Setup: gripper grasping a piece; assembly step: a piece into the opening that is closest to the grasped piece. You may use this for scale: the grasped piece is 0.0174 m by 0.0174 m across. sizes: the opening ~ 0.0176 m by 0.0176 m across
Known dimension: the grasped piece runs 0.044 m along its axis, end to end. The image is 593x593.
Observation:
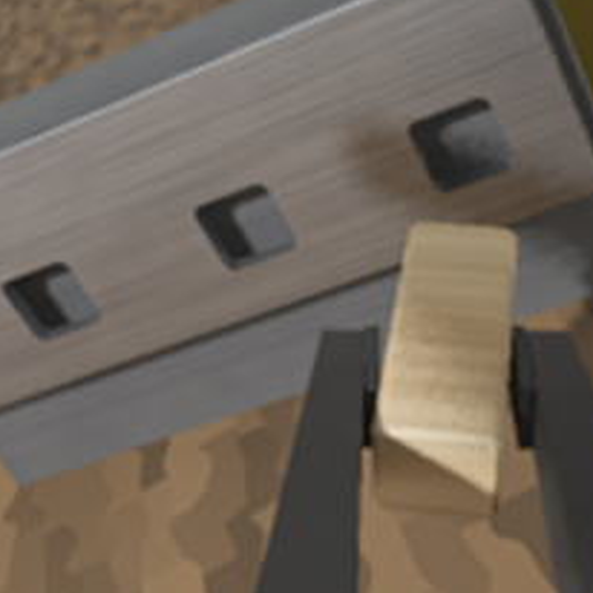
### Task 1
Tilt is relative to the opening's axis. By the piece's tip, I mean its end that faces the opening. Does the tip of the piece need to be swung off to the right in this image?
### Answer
No.
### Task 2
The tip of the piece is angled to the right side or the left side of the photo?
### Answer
It is angled to the right side.
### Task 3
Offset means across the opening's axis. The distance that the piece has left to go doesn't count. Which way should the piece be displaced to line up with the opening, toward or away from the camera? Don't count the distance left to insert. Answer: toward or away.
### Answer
away
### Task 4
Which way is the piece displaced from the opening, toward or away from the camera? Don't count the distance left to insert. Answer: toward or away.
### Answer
toward
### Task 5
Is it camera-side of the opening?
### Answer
Yes.
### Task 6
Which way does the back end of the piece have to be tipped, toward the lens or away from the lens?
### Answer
Toward the lens
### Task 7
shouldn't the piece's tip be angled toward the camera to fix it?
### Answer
no
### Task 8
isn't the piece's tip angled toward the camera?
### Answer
yes
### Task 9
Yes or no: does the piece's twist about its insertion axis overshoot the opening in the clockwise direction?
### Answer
Yes
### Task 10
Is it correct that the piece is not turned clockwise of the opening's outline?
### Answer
No
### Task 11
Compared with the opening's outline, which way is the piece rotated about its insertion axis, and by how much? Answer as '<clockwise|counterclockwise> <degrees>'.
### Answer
clockwise 25
